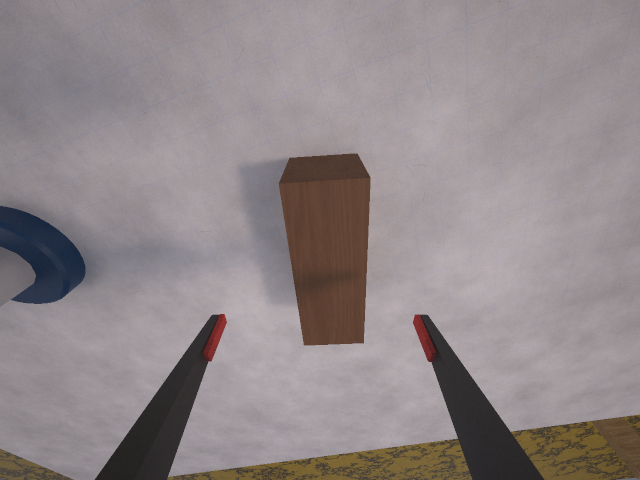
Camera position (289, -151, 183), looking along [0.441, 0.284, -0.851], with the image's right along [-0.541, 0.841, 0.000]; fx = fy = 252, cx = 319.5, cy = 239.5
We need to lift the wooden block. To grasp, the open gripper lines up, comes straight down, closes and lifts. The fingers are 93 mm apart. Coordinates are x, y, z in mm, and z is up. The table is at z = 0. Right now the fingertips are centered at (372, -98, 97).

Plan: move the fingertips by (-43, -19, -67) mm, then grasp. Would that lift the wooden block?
Yes

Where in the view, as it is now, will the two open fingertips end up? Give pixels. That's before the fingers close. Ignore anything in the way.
(256, 181) and (405, 181)
